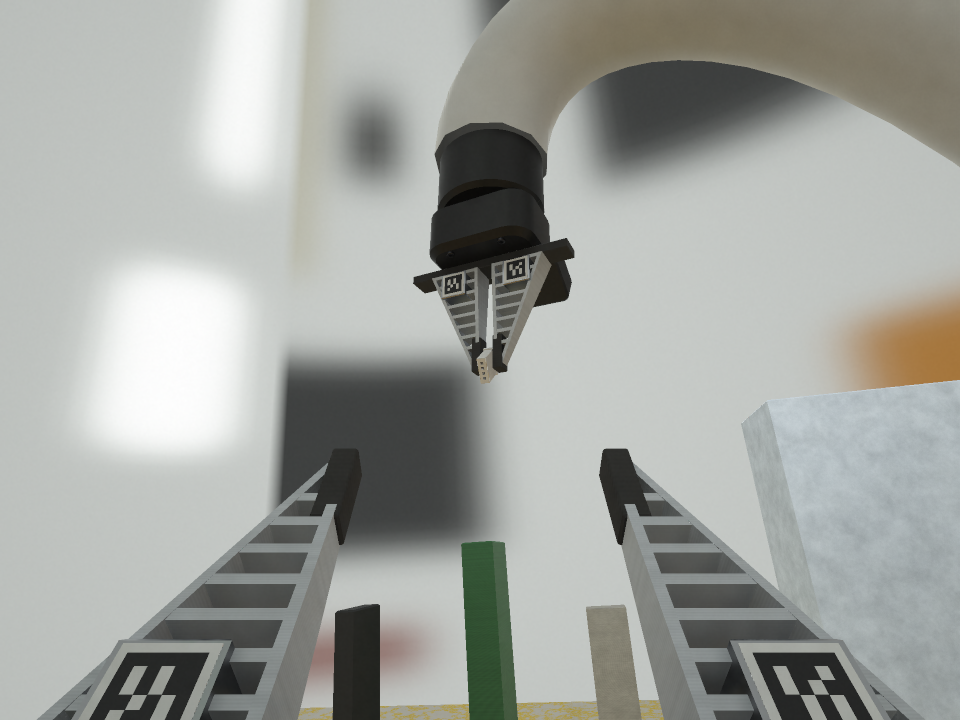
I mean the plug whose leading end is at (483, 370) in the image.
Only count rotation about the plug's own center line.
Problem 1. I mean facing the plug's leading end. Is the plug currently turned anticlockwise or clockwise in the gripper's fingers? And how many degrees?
clockwise, 5.7°
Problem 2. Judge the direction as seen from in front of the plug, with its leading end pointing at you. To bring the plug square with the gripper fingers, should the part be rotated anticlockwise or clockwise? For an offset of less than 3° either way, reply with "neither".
anticlockwise
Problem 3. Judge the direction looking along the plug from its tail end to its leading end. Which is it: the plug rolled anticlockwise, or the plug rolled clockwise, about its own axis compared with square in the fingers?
anticlockwise
